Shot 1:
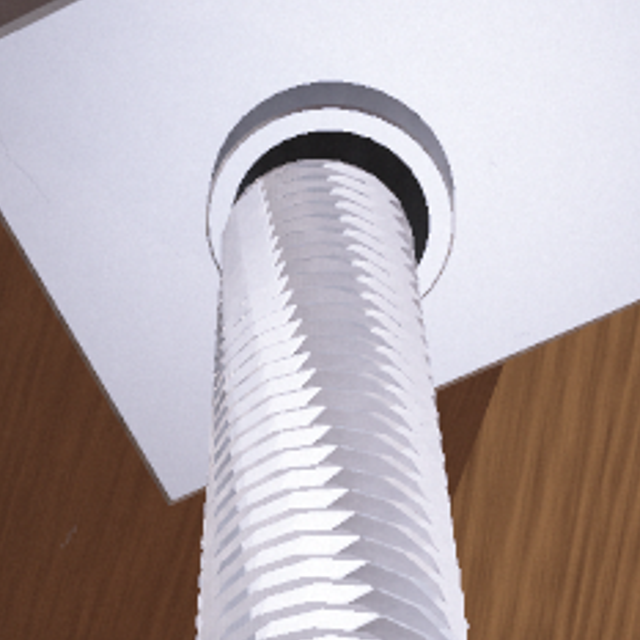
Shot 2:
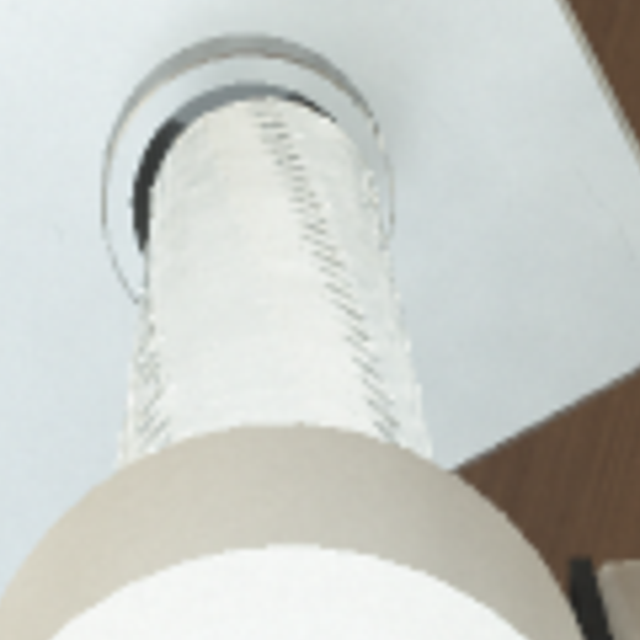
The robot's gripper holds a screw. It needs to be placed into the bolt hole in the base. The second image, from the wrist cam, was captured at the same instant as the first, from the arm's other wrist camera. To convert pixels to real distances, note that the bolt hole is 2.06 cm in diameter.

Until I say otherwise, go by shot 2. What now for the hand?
Swing the screw's tail end 2.6° to the right, pivoting on its tip. Shift the screw 1.2 mm to the left. Then guide it straight in.
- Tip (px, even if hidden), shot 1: [316, 245]
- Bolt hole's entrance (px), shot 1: [329, 224]
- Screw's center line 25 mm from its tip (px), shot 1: [320, 350]
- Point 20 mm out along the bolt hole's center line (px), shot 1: [324, 301]
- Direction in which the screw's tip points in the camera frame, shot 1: [0.02, -0.44, 0.90]
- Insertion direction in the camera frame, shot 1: [0.06, -0.43, 0.90]
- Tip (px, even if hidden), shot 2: [265, 211]
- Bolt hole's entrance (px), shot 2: [248, 203]
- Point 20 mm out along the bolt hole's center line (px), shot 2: [260, 270]
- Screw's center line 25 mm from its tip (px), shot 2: [268, 297]
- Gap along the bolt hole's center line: 4.6 mm
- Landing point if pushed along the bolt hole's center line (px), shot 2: [262, 197]
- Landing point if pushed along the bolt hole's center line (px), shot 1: [318, 228]
